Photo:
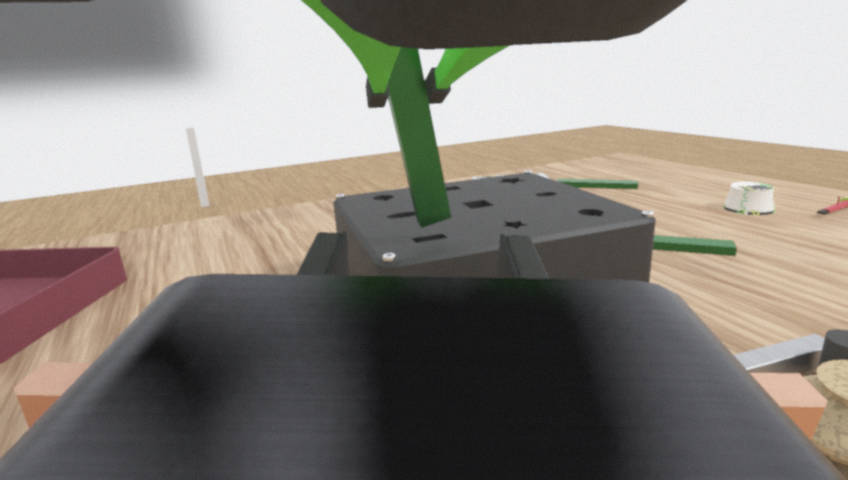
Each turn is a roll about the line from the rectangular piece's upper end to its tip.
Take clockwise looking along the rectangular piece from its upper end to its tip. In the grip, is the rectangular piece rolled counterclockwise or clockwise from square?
counterclockwise
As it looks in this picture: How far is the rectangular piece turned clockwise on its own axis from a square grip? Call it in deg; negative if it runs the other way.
-7
